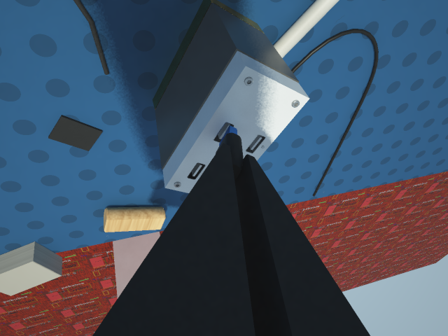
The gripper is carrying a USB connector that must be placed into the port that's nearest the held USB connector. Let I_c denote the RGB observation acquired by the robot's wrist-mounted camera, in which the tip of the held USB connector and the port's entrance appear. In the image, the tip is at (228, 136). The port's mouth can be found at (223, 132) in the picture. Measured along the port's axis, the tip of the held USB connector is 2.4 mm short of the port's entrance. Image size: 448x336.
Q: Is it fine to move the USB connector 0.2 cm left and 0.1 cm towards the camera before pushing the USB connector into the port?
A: No. Swing the USB connector's tail end 7.8 deg right and 17.5 deg away from the camera, pivoting on its tip. Turn it 3.8 deg clockwise, as seen from its tail end. Then make that move, and slide it straight in.
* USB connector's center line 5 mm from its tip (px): (228, 140)
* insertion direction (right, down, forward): [-0.21, -0.71, 0.68]
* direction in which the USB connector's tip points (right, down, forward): [0.00, -0.52, 0.85]
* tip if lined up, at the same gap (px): (224, 135)
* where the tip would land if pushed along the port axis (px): (226, 133)
